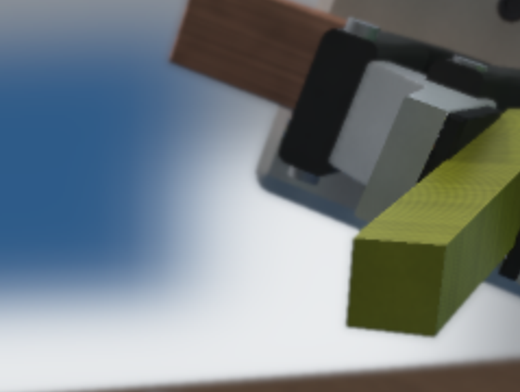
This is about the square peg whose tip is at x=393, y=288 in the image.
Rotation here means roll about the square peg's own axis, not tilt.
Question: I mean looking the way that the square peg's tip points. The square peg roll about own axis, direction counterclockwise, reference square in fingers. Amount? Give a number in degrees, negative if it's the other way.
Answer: -17.7
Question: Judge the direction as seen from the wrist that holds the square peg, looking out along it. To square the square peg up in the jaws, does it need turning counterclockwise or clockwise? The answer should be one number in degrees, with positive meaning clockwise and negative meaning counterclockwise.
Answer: -17.7
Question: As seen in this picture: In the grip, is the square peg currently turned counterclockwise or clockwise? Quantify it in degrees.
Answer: Counterclockwise, 17.7 degrees
